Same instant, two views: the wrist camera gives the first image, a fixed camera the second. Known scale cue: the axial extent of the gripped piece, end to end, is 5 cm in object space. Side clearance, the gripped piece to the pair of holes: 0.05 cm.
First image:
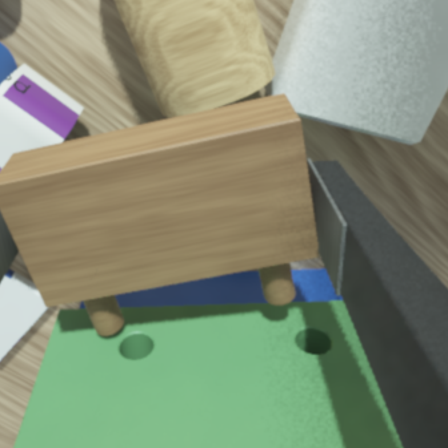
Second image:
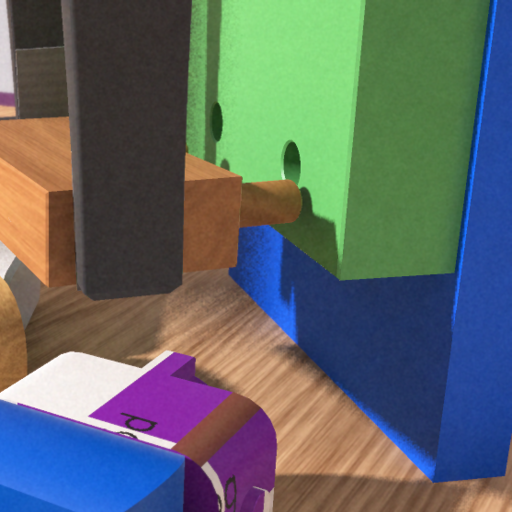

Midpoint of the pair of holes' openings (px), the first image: [224, 342]
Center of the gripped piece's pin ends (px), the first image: [193, 311]
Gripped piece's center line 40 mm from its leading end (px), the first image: [153, 176]
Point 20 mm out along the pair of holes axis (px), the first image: [222, 278]
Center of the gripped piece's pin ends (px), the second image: [231, 174]
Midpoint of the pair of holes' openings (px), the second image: [249, 141]
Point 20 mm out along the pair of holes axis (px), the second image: [154, 145]
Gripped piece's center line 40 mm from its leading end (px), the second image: [40, 189]
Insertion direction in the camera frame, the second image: [0.99, -0.06, 0.13]
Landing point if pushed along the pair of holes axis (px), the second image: [260, 173]
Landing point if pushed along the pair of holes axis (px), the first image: [194, 329]
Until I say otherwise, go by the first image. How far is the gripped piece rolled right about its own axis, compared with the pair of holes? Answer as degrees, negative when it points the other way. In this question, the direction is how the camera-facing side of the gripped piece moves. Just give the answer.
1
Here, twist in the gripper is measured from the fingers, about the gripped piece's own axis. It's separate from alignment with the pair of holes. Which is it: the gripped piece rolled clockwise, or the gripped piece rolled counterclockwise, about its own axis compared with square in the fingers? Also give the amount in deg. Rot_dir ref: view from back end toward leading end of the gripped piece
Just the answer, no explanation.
Counterclockwise, 1 degree
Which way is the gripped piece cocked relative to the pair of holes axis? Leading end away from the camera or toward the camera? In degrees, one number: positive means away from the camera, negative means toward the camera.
1
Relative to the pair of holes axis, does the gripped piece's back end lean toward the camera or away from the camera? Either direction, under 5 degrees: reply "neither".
neither
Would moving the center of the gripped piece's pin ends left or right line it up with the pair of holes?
Right
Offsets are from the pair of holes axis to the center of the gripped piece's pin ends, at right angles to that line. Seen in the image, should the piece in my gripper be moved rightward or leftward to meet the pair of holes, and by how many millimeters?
Rightward, 7.4 mm
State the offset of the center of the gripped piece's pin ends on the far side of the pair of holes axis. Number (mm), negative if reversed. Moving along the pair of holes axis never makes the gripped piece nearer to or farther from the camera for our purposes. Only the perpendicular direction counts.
4.8
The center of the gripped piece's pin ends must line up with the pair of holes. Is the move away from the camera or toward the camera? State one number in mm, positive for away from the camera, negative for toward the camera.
-4.8
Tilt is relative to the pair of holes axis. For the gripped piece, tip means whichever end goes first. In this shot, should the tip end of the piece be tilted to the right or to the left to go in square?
It should be tilted to the left.
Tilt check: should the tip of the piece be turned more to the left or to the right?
left
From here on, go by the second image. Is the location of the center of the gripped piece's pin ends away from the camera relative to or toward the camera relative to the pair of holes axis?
Toward
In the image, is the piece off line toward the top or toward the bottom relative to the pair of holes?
Toward the bottom
